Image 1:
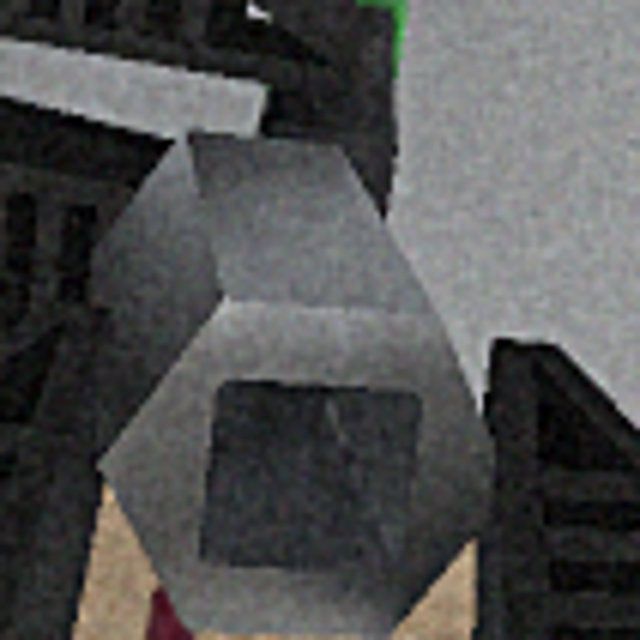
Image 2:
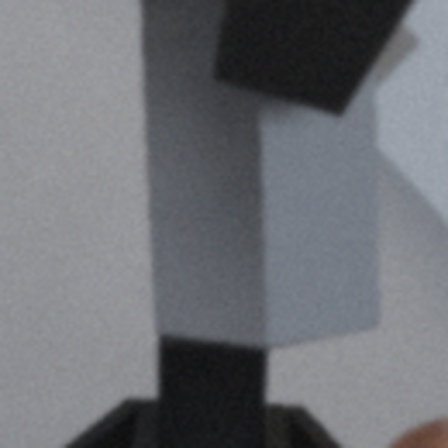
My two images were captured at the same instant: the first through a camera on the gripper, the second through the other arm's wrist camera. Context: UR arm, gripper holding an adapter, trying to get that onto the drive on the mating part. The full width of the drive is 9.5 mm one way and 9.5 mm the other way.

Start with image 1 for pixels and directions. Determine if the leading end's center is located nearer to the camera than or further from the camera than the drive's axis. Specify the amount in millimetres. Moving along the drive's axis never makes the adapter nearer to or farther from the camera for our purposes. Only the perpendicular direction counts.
5 mm further

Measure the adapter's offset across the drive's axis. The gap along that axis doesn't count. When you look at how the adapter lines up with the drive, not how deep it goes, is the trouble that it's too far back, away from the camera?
Yes

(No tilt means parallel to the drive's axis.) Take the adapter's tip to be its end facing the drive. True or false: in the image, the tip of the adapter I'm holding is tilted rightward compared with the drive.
False

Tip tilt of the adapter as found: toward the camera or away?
As found, the tip is tilted 5° away from the camera.
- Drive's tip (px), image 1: (318, 197)
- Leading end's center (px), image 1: (245, 263)
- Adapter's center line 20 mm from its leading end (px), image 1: (279, 377)
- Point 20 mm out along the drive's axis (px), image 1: (305, 314)
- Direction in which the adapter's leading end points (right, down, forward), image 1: [-0.17, -0.19, 0.97]
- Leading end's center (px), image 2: (267, 318)
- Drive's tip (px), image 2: (216, 326)
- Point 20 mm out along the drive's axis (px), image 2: (222, 100)
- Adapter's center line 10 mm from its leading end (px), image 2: (263, 198)
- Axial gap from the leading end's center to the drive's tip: 3 mm
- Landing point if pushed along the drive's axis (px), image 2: (266, 347)
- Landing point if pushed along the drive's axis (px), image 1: (249, 248)

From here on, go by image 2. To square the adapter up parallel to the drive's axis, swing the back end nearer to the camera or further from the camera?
Nearer

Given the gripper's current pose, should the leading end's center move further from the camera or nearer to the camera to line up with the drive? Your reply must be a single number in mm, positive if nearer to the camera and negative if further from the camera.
-4

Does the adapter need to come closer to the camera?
No.
